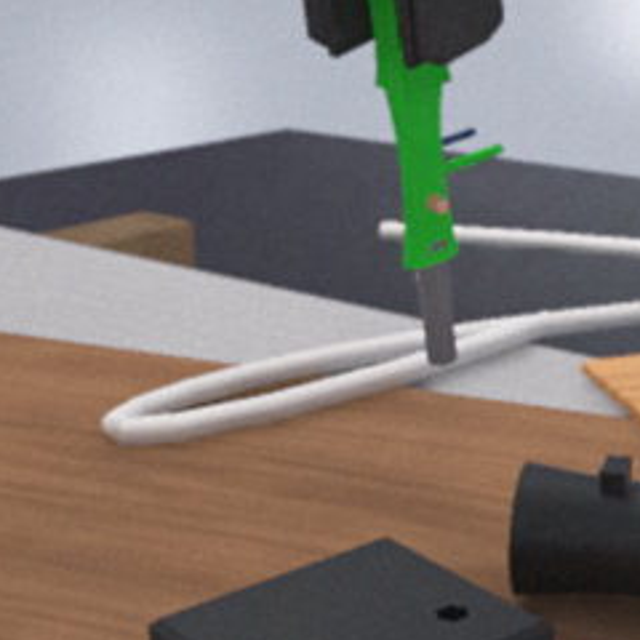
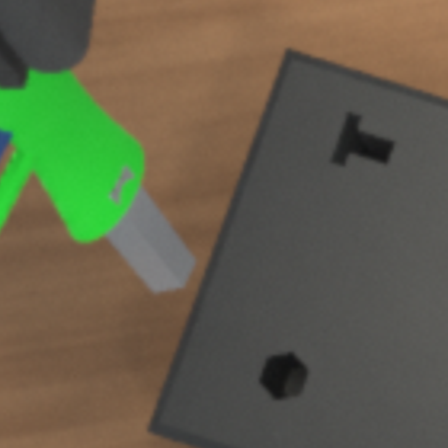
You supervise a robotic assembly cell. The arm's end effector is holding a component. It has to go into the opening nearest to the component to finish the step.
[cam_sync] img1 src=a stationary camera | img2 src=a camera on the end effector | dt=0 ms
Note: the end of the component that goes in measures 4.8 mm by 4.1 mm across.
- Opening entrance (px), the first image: (452, 613)
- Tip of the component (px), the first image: (441, 358)
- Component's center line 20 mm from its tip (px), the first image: (428, 228)
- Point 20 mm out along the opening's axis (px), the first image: (451, 491)
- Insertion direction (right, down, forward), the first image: [-0.02, 0.96, 0.27]
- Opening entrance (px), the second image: (284, 376)
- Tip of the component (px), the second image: (167, 267)
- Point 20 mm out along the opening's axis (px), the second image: (248, 360)
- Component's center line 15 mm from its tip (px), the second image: (108, 192)
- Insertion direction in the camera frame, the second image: [-0.04, 0.16, 0.99]
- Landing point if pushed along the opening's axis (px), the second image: (264, 324)
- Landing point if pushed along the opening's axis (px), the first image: (445, 633)

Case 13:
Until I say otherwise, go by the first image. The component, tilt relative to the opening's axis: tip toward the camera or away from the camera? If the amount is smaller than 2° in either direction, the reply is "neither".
Away

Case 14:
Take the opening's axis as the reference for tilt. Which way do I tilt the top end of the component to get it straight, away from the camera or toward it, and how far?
Away from the camera, 12 degrees

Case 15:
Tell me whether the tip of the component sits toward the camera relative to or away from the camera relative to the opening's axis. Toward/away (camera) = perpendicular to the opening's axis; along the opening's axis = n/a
Toward

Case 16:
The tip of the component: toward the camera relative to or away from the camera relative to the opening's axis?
Toward

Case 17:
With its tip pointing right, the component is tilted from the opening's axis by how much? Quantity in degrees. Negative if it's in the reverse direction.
4

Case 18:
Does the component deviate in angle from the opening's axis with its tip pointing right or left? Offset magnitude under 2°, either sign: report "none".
Right
